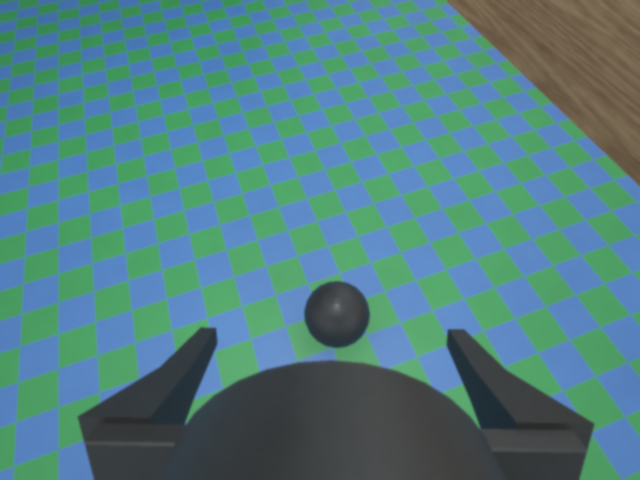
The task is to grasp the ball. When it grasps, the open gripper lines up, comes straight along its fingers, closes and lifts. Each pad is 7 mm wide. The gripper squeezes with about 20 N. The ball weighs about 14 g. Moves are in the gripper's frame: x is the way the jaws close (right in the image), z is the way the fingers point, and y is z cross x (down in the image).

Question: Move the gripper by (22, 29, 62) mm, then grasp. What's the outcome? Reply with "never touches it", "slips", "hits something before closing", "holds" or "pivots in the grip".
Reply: holds

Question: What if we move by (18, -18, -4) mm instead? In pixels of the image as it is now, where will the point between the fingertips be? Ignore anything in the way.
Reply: (386, 295)

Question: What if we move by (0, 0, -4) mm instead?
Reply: (331, 342)

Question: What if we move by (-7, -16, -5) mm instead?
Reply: (310, 301)

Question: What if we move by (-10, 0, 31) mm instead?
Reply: (308, 296)
